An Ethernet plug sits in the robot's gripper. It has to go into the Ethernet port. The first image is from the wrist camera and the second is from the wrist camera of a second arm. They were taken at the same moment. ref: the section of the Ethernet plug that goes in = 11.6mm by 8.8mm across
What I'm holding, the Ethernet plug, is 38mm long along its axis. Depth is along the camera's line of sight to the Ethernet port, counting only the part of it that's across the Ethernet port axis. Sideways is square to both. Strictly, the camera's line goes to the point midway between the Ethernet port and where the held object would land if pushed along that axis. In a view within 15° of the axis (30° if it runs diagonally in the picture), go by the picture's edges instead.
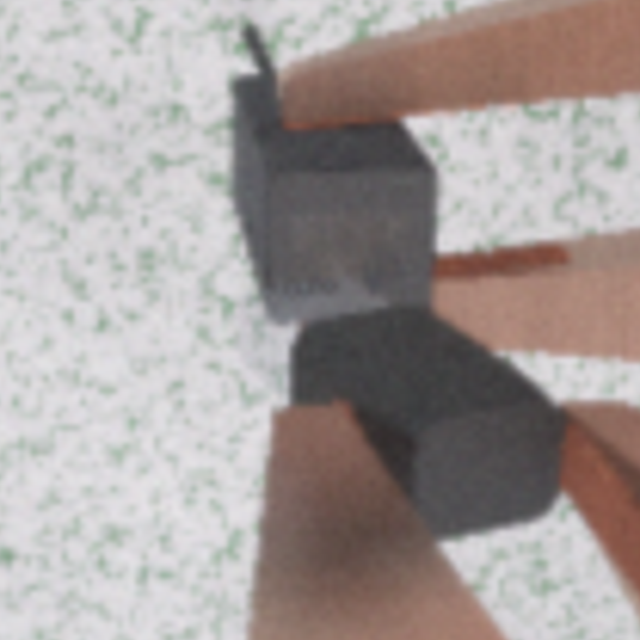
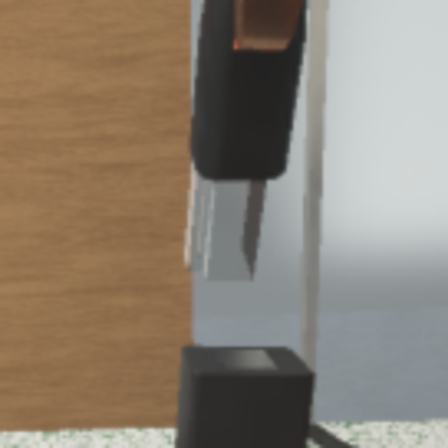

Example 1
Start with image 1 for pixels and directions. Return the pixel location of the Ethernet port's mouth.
(351, 247)
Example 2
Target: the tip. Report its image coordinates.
(290, 316)
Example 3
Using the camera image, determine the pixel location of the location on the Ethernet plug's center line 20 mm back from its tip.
(386, 391)
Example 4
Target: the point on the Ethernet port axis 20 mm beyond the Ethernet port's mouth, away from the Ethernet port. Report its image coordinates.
(383, 312)
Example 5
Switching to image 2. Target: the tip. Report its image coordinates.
(224, 264)
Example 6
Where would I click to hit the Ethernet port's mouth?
(245, 358)
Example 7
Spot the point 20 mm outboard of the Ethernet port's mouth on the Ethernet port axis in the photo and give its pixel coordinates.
(258, 214)
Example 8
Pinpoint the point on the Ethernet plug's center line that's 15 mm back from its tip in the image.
(235, 163)
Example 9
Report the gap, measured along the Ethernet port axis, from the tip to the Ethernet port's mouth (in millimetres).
12
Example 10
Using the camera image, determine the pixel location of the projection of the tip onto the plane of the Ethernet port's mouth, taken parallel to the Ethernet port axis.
(217, 347)
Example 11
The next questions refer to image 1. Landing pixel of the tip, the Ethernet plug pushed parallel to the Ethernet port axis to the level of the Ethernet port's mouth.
(277, 276)
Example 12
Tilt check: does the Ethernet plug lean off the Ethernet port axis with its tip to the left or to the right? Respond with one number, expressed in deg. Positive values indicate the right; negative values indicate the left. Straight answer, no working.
-16
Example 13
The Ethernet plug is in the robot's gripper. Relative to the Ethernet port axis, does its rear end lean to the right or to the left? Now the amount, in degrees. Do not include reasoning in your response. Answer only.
16° right
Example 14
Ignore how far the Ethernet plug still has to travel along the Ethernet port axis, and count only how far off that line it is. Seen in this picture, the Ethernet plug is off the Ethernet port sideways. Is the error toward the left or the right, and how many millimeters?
Toward the left, 8 mm
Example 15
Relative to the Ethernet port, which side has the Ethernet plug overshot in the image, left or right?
Left
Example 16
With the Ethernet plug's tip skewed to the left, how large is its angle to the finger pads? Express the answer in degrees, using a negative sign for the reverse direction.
16
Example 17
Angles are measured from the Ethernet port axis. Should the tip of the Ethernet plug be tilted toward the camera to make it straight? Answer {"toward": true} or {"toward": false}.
{"toward": false}
